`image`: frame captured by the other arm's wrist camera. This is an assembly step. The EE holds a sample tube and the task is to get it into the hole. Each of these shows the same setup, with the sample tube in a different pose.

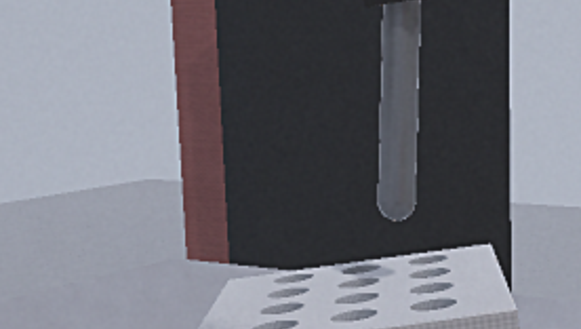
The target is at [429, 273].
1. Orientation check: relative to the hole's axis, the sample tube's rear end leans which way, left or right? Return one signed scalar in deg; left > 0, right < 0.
-9
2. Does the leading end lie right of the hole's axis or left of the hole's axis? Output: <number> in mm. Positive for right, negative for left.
-5.7

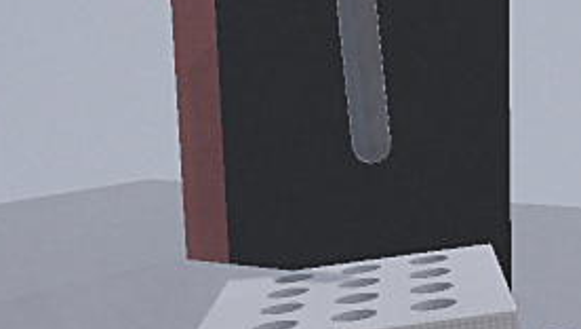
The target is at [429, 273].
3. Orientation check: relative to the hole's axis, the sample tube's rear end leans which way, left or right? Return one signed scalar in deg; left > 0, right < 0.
-2
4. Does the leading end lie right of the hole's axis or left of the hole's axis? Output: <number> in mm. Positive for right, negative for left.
-8.8

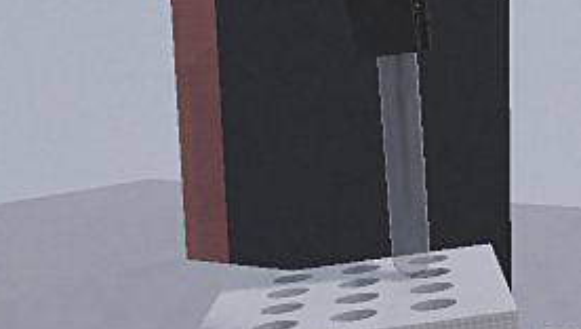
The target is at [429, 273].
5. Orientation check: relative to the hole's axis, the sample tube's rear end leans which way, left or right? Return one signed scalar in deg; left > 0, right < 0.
-4
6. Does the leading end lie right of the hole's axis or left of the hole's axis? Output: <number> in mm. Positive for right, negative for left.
-3.8

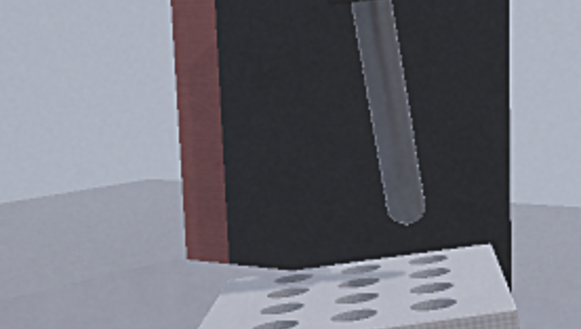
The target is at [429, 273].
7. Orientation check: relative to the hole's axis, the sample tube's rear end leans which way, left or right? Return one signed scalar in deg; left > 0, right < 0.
2
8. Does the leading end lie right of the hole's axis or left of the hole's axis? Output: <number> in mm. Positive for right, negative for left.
-3.0

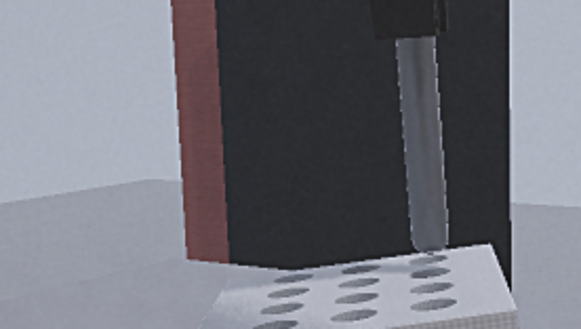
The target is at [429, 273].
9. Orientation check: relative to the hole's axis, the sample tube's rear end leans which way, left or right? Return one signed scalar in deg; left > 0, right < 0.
-3
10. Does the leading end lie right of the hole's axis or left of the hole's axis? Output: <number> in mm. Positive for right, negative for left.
1.0
